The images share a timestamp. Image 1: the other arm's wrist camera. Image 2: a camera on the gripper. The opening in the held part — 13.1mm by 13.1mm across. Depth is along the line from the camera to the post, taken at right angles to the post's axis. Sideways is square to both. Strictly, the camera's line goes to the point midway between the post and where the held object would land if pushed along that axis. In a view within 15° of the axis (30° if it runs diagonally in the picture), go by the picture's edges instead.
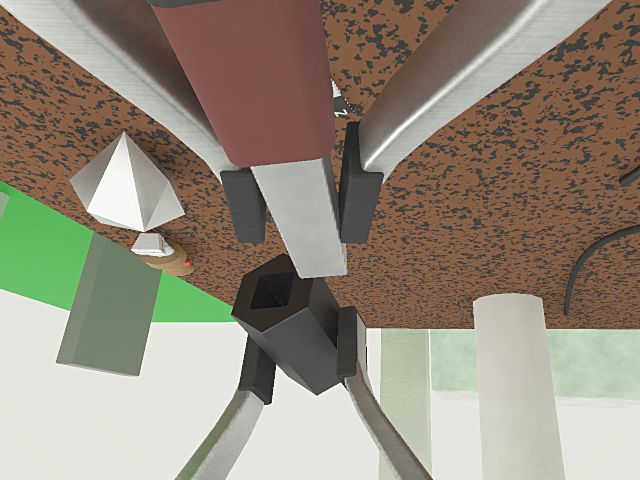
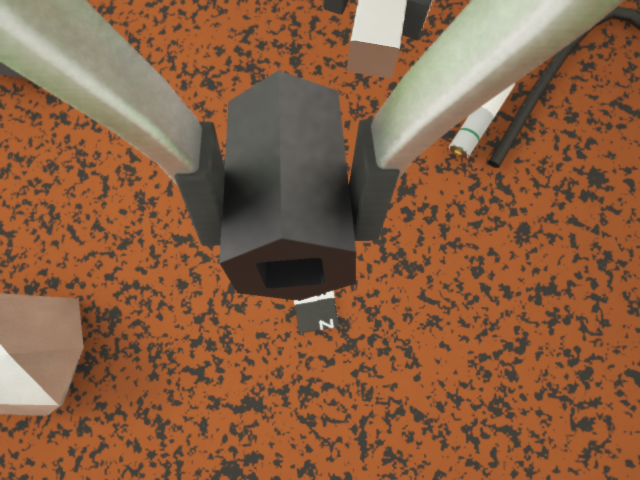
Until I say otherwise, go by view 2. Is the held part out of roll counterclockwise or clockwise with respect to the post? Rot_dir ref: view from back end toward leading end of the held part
counterclockwise
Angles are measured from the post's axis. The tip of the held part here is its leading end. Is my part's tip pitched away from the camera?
Yes.
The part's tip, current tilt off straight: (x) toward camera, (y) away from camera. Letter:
y
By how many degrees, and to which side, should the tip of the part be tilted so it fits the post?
12° to the right
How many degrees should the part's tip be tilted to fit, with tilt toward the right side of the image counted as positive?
12°
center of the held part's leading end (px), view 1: (272, 290)
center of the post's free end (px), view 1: (322, 254)
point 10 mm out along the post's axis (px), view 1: (327, 270)
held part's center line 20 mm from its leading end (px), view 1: (298, 323)
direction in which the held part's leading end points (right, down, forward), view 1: [-0.36, -0.65, -0.67]
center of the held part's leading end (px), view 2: (287, 118)
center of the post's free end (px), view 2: (371, 60)
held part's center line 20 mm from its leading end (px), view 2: (289, 181)
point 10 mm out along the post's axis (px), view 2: (366, 92)
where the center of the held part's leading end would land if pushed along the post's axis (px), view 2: (302, 48)
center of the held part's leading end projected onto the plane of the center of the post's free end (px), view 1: (254, 260)
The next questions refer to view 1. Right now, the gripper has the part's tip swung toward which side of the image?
Left
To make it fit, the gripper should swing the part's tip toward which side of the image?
Right
